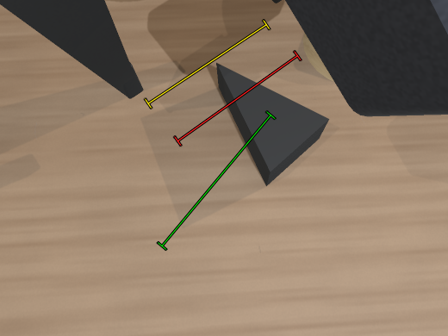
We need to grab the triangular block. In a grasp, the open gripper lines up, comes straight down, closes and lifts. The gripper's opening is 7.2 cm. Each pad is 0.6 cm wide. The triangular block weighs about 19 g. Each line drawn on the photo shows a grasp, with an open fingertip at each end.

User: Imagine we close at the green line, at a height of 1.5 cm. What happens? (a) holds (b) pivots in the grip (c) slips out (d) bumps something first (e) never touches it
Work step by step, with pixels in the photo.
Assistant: Open fingertips: (162, 246) and (270, 115)
Way in: a finger hits the triangular block at (265, 101).
Answer: d
